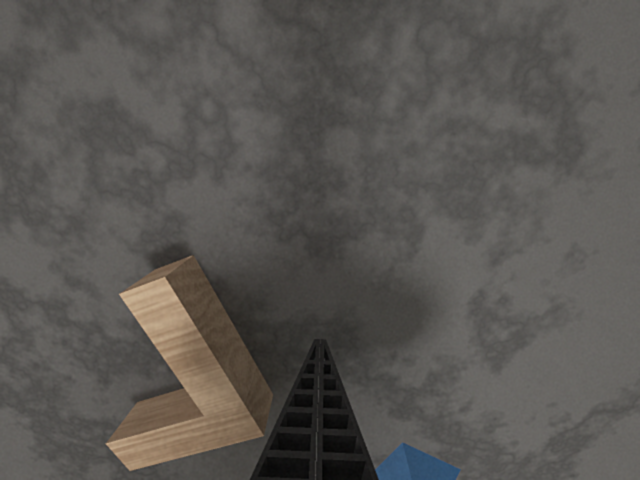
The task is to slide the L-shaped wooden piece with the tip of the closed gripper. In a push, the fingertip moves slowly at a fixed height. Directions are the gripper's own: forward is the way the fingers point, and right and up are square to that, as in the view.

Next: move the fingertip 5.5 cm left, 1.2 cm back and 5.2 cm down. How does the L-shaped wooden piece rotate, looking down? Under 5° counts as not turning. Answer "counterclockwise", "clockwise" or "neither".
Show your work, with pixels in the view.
The push goes from [320, 344] to [220, 417].
In the view, it goes mostly left.
The center of mass is at [196, 381].
The push's line passes below the center of mass.
Pushing left, below the center of mass, turns it clockwise.
Answer: clockwise
